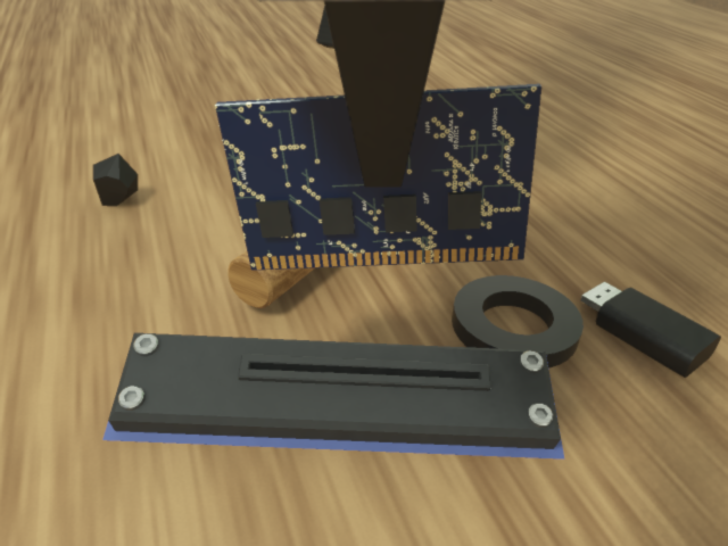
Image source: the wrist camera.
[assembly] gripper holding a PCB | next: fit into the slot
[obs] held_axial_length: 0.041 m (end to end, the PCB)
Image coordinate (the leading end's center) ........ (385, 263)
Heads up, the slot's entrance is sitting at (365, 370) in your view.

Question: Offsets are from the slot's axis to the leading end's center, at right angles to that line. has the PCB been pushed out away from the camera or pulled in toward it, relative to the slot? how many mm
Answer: pushed out away from the camera, 6.9 mm
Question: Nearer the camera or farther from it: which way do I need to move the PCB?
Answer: Nearer the camera.
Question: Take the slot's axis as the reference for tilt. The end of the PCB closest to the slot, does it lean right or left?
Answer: It leans right.
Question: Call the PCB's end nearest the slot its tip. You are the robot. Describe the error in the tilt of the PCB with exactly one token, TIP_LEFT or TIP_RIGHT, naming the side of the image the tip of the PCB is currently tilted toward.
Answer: TIP_RIGHT
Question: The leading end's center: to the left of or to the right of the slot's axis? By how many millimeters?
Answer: right, 2.3 mm
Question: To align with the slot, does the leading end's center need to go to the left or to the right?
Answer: left
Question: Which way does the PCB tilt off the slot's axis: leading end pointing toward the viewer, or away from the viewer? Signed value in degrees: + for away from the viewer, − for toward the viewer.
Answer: -14
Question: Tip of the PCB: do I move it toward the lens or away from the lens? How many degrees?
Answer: Away from the lens, 14°
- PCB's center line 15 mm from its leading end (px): (382, 209)
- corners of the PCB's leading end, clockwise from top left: (257, 266), (517, 256), (518, 260), (256, 270)
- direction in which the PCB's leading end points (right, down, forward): [0.07, 0.80, 0.60]
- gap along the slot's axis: 39.4 mm
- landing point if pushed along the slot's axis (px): (375, 349)
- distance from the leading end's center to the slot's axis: 7.3 mm
